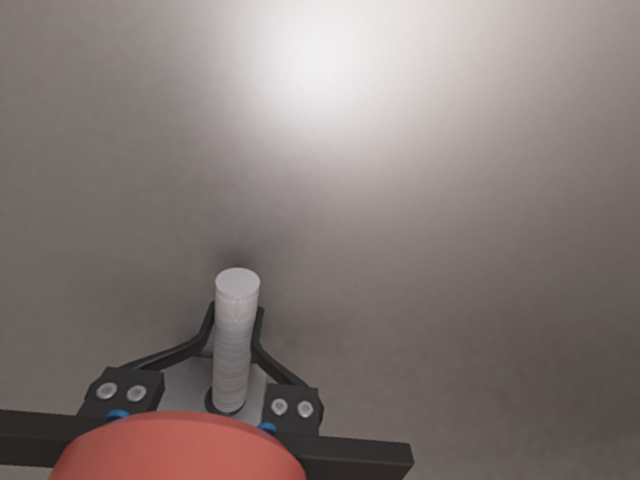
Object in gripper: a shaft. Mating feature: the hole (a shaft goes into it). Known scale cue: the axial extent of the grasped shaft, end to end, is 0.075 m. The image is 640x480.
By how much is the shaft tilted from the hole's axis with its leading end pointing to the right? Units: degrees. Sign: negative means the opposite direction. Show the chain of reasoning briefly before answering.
Leading end at (229, 396)
50 mm back along its center line: (234, 326)
If it were straight, that would be at (238, 321)
The difference has a component of 3.4 px to the left
At about 2.44 px/mm, that's 3.4 / 2.44 = 1.4 mm
Its tail end leans asin(1.4 / 50) = 2° that way, so its leading end points to the right
Answer: 2
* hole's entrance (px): (225, 398)
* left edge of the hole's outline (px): (204, 398)
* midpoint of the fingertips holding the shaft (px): (238, 307)
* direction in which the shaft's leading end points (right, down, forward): [-0.19, 0.84, 0.51]
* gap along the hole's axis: 2.1 mm
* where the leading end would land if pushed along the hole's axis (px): (229, 398)
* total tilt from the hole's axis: 4 degrees
